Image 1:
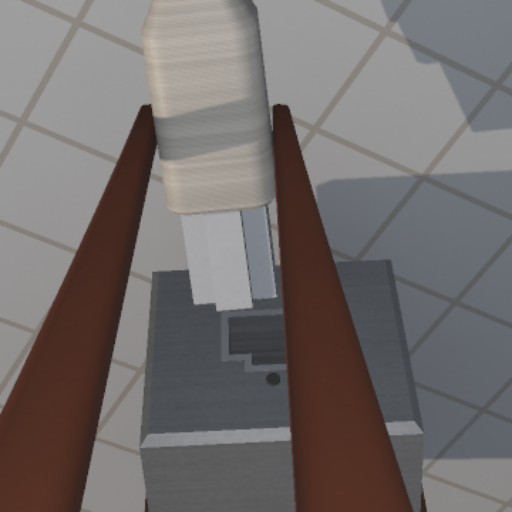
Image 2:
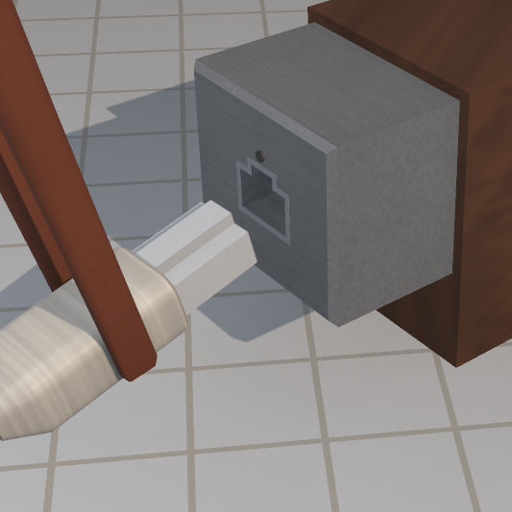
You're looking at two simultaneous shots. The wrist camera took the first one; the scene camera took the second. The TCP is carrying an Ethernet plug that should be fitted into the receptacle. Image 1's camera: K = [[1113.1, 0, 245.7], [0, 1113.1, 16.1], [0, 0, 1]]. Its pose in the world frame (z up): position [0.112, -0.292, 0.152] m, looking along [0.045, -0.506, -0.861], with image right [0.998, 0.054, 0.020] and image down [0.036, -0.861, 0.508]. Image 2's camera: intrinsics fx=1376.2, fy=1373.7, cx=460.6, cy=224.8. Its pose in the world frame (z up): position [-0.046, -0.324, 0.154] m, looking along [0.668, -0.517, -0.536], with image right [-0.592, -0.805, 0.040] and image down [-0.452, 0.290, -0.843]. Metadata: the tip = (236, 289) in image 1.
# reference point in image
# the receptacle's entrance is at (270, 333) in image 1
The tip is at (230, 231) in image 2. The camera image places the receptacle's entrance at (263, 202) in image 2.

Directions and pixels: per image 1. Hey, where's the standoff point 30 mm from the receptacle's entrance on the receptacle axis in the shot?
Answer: (262, 172)
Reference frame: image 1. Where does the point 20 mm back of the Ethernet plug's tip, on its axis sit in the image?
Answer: (218, 161)
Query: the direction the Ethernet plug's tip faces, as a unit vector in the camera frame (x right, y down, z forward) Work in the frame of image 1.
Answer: [0.12, 0.95, 0.28]
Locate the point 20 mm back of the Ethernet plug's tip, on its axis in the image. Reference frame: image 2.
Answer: (128, 305)
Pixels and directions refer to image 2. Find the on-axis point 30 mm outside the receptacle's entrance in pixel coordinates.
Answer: (99, 266)
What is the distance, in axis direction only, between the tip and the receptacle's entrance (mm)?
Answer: 9.5
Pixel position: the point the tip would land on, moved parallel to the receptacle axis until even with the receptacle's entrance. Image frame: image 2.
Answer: (279, 211)
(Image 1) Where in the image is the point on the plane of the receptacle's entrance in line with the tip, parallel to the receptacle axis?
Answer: (239, 337)
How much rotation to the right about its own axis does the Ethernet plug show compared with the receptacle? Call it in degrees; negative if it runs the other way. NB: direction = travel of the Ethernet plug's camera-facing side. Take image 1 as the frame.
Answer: -1
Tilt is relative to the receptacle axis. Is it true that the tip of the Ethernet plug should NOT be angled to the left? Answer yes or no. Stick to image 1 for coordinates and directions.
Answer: no
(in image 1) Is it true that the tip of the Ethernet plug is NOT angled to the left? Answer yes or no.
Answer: yes
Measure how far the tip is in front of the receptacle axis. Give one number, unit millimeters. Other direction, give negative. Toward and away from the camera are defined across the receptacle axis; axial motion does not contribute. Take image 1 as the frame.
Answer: +0.4
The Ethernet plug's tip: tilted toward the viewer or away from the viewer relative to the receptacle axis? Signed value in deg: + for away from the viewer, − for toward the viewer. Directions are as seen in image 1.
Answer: -14
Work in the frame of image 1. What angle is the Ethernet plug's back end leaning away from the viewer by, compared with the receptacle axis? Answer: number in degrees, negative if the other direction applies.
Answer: +14
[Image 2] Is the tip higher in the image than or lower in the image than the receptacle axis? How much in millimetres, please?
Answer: 2.3 mm lower
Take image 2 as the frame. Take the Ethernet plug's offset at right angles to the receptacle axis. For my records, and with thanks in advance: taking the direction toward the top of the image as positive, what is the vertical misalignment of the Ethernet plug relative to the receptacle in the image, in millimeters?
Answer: -2.3 mm
